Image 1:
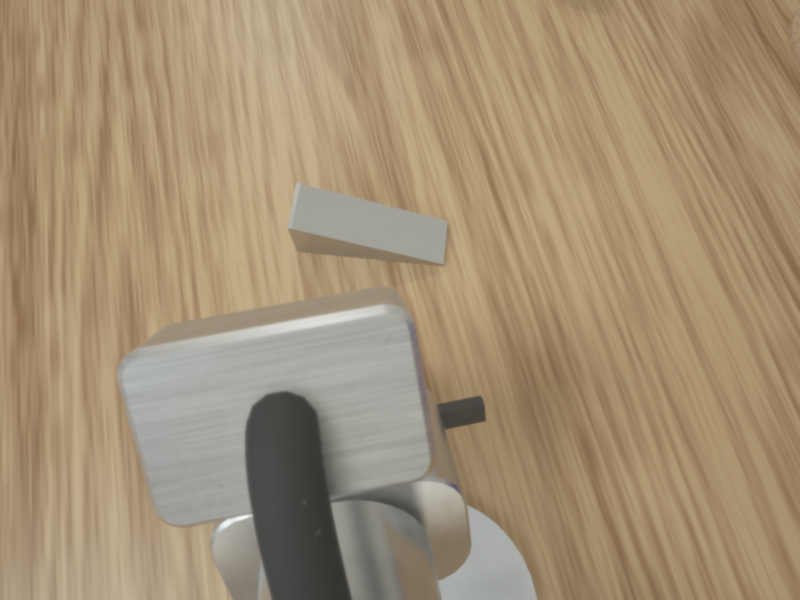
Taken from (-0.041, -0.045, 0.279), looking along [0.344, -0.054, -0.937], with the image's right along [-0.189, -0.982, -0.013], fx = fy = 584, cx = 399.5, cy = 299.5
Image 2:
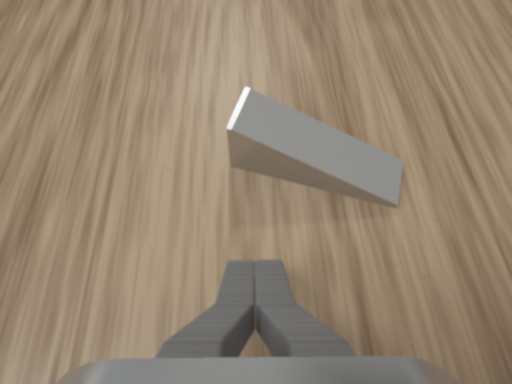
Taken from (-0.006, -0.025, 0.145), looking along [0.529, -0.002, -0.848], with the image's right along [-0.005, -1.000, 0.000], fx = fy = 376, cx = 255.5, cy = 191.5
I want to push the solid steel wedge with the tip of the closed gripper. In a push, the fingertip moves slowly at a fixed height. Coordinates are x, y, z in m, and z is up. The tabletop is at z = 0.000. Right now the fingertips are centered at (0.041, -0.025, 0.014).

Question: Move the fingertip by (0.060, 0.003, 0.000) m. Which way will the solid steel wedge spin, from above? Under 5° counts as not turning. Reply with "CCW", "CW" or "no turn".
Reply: CW

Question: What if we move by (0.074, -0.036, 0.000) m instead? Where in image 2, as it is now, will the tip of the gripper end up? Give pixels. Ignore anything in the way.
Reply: (332, 119)
